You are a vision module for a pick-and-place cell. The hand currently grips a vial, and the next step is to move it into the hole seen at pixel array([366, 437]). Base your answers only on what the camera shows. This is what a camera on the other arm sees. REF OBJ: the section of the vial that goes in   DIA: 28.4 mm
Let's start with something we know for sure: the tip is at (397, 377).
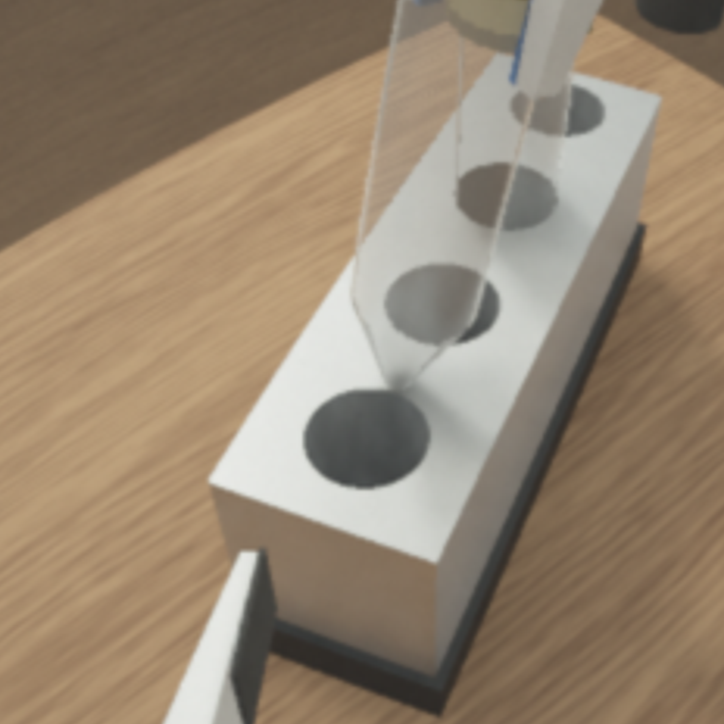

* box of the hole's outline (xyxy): [302, 387, 430, 489]
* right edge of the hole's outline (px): (430, 434)
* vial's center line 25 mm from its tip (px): (413, 299)
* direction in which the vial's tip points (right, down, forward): [-0.21, 0.59, 0.78]
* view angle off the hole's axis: 38°
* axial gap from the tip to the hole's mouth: 0.7 mm
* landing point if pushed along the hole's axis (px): (397, 379)
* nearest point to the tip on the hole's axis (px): (366, 435)
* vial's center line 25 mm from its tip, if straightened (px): (396, 303)

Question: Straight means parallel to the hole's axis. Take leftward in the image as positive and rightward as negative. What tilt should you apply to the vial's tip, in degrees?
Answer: -9°

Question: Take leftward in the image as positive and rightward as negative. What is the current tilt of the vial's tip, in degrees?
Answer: 9°

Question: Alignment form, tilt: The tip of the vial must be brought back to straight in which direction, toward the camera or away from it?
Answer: The tip must be brought back 3° away from the camera.

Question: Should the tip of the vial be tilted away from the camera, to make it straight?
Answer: Yes

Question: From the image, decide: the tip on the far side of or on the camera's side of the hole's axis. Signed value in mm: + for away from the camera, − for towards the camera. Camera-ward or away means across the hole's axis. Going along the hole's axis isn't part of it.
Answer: +16.5

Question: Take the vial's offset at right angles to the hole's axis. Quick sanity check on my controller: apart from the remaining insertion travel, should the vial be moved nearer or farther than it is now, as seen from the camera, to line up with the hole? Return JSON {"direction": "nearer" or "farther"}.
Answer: {"direction": "nearer"}
